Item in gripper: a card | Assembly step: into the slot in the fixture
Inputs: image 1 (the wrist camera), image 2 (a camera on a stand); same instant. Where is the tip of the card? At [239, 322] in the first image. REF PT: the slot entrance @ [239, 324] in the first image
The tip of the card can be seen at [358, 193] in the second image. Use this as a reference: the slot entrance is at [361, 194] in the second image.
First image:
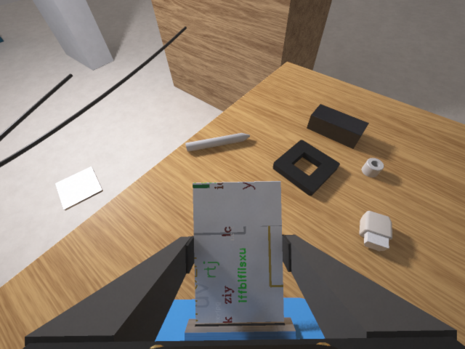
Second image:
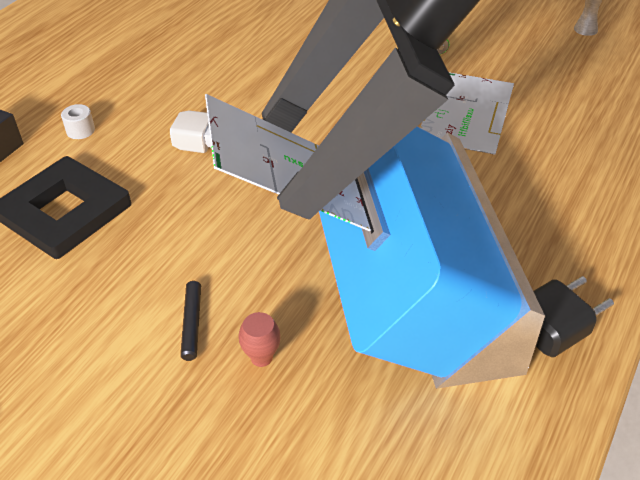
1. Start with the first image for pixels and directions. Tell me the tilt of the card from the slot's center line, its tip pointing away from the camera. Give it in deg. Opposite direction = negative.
-0.2
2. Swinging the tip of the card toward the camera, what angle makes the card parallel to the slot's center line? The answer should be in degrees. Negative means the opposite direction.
-0.2
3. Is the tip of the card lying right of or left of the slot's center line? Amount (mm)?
0.0 mm
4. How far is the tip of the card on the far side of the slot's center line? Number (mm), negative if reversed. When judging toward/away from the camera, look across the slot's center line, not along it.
-0.2
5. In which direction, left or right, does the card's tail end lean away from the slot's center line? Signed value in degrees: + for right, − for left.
-0.2
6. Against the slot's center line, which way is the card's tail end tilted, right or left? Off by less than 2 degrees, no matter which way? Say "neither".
neither
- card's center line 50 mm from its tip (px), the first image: [238, 240]
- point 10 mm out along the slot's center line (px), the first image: [239, 308]
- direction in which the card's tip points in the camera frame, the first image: [0.02, 1.00, 0.00]
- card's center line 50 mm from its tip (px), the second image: [276, 157]
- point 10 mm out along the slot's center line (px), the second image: [345, 188]
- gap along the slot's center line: 1.7 mm
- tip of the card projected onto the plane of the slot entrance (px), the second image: [361, 194]
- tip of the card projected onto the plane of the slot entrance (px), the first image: [239, 324]
